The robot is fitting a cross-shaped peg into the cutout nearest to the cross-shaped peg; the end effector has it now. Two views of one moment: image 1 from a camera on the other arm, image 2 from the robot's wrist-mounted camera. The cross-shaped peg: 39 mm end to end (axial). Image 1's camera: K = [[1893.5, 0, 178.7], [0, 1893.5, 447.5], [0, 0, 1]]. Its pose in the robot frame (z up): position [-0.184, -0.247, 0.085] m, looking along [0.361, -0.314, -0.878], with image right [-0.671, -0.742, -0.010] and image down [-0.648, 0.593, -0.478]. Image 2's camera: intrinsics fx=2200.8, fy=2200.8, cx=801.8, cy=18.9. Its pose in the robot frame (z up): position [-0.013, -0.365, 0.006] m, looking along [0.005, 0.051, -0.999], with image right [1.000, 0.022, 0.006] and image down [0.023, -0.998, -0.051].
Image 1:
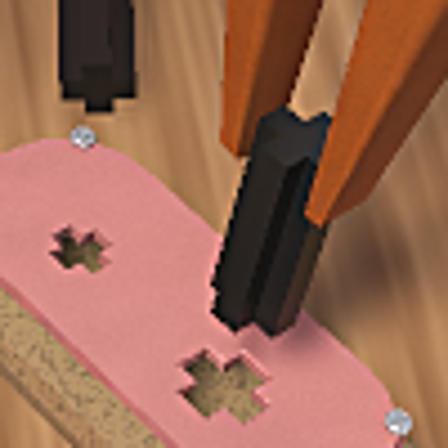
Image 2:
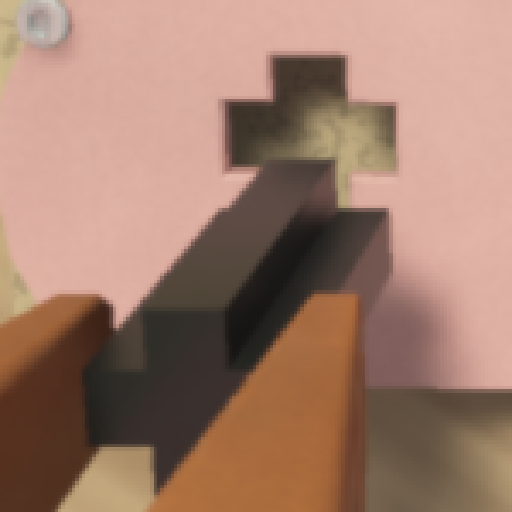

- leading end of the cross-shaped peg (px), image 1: (252, 304)
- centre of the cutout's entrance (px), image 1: (225, 383)
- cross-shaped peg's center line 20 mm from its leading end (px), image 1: (278, 223)
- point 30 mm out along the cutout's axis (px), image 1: (261, 269)
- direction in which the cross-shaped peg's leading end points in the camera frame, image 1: [-0.19, 0.62, 0.76]
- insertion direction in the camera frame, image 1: [-0.18, 0.62, 0.77]
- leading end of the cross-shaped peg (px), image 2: (306, 240)
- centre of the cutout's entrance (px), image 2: (310, 140)
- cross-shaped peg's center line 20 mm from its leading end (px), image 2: (252, 317)
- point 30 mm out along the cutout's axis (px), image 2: (231, 234)
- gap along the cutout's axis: 15.3 mm
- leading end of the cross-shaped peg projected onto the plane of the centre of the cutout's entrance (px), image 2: (340, 192)
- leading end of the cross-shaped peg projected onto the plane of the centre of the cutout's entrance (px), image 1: (234, 361)
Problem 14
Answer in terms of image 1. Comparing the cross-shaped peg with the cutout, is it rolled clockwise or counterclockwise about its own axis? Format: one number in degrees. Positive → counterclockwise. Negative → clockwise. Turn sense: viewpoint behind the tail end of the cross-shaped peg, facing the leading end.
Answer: 1
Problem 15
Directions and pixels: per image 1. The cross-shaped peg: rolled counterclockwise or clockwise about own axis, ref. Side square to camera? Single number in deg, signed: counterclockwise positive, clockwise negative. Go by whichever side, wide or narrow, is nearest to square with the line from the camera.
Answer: -31
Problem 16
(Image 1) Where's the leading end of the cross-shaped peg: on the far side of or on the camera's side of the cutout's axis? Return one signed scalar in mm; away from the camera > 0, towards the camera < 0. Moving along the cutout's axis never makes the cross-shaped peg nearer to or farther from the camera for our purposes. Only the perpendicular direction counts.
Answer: 5.9
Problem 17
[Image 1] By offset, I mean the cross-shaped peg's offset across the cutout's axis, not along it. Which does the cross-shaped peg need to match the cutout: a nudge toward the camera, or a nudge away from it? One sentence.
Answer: It needs a nudge toward the camera.
